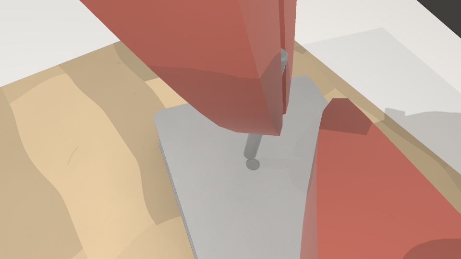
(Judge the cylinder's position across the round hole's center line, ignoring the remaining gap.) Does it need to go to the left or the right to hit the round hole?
right
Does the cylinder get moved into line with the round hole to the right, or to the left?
right
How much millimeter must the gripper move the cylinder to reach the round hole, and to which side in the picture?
2.9 mm to the right
